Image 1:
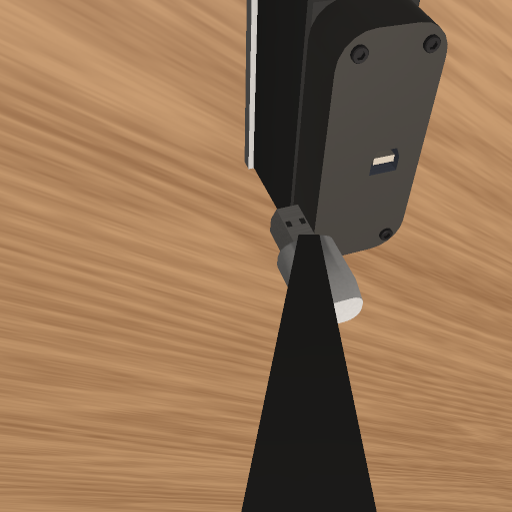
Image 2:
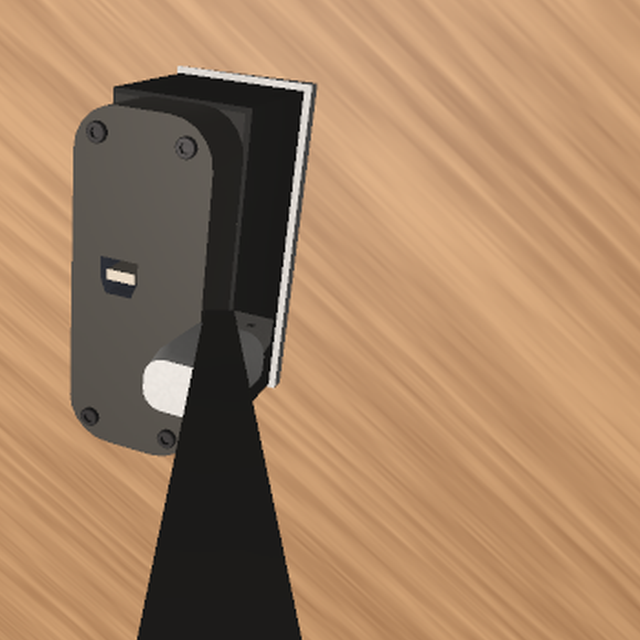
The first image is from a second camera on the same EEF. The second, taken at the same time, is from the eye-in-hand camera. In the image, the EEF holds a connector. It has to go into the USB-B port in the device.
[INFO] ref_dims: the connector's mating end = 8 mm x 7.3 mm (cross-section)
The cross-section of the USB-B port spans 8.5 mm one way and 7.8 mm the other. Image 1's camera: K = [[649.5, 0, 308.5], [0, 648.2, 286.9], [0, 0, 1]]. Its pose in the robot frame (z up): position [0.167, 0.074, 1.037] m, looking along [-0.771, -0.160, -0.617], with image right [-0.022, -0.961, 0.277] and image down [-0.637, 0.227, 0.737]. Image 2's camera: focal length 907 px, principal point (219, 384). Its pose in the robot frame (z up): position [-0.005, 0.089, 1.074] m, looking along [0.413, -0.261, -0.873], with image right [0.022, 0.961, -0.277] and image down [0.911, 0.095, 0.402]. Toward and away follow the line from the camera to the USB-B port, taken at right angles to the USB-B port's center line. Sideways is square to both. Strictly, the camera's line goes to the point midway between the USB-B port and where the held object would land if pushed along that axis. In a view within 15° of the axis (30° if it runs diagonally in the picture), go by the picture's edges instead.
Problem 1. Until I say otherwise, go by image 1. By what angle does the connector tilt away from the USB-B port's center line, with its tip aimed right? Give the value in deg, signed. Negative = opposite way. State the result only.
+1
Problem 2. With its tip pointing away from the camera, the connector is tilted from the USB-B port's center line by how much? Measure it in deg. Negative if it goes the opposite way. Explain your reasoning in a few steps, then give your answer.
Tip at (285, 216)
30 mm back along its center line: (335, 310)
If it were straight, that would be at (336, 306)
The difference has a component of 3.3 px farther from the camera
At about 2.52 px/mm, that's 3.3 / 2.52 = 1.3 mm
Its back end leans asin(1.3 / 30) = 2° that way, so its tip points closer to the camera
Final answer: -2
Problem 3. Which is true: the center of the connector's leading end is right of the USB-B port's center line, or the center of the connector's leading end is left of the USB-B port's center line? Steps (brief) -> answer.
Tip at (285, 216), USB-B port at (385, 161)
Gap along the axis ≈ 12.1 mm
Pushed straight in, it lands at (268, 186)
Its miss has a component of 110.7 px left
Scale that way ≈ 3.81 px/mm
Offset = 110.7 / 3.81 = 29.1 mm
Final answer: Left
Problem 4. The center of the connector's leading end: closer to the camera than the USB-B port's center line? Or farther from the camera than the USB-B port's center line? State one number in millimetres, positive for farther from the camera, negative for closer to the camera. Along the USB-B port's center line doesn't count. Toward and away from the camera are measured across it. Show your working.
Image 1: tip at (285, 216), USB-B port at (385, 161)
Image 2: tip at (250, 333), USB-B port at (118, 278)
Let g be the gap along the axis, d the offset away from image 1's camera, and s the offset to the right in image 1
s ≈ -29.1 mm
In image 1 it looks -4.5 mm out along the axis: 0.75 g + 0.65 d + 0.07 s = -4.5
In image 2 it looks 20.5 mm across the axis (down is positive): -0.99 d - 0.1 s = 20.5
Solving: g = 12.1 mm, d = -17.8 mm
Final answer: -17.8
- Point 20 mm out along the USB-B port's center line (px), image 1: (421, 208)
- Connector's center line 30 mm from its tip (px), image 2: (180, 388)
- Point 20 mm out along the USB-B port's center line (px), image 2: (66, 307)
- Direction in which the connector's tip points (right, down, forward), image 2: [0.39, -0.33, 0.86]
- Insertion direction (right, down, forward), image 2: [0.39, -0.38, 0.84]
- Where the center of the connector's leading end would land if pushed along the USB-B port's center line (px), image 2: (273, 312)
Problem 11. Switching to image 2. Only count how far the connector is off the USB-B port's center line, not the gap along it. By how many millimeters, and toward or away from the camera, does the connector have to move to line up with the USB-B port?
24.6 mm away from the camera.
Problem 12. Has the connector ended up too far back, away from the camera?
No
